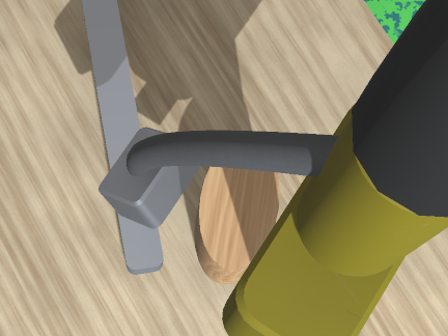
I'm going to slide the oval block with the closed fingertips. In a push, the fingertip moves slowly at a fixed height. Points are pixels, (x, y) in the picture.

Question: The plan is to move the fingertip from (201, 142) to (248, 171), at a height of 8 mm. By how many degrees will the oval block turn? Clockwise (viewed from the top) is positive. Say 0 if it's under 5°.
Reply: 19
